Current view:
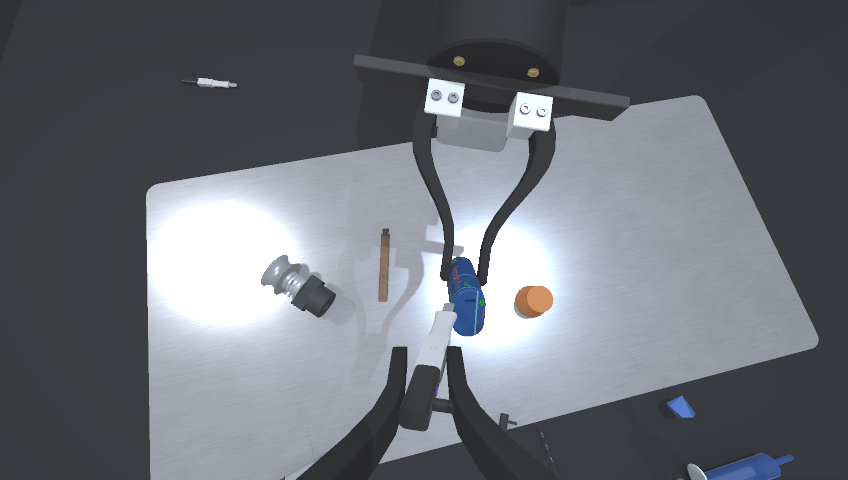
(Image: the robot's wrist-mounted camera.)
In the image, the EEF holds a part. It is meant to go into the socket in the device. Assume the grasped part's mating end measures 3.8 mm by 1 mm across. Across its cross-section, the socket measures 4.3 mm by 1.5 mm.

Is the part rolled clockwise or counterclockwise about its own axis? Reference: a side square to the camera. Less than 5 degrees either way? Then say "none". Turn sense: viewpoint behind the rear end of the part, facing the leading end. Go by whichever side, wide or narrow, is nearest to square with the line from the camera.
counterclockwise

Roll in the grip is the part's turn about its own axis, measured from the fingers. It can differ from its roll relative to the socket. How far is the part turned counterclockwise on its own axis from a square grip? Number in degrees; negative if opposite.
0

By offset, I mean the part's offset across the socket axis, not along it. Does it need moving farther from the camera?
Yes.

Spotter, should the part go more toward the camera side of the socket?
No

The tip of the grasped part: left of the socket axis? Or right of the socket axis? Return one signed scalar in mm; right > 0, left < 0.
-8

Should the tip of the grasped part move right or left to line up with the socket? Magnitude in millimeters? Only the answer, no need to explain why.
right, 8 mm

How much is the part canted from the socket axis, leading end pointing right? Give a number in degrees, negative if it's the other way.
12

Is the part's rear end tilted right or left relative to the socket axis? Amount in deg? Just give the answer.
left, 12 degrees

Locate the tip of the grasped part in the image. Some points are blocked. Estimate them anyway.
[449, 304]

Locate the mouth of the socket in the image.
[470, 300]

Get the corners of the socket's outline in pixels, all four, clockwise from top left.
[464, 298], [475, 299], [475, 302], [464, 302]

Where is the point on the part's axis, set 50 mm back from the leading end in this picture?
[420, 396]

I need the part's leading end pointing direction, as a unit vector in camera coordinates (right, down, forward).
[0.19, -0.28, 0.94]

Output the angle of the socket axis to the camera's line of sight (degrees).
26 degrees

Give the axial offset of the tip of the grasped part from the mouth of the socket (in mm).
3 mm

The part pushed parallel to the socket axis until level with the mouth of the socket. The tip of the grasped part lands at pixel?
[449, 300]

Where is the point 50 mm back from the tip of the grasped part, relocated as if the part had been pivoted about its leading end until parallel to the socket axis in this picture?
[461, 394]
